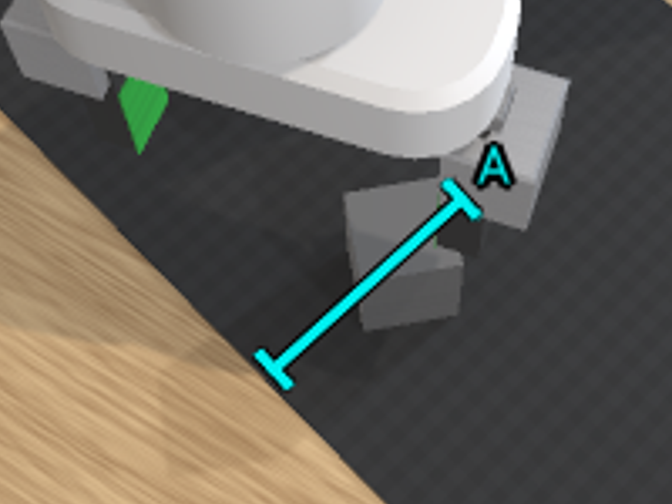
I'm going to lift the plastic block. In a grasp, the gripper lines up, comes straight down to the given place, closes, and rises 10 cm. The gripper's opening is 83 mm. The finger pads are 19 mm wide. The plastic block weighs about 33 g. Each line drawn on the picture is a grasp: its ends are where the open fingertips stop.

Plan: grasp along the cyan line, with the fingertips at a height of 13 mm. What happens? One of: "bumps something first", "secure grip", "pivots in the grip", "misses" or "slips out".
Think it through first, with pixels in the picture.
Open fingertips: [273, 369] and [461, 199]
Way in: clear.
The fingers overlap it by 25 mm from their tips.
Width at the pads: 41 mm
Once gripped, the pads press on it about 5° from head-on.
Weight: about 33 g
Center of mass: [402, 255], 3 mm horizontally from the middle of where it's gripped
The pads can hold that.
Answer: secure grip
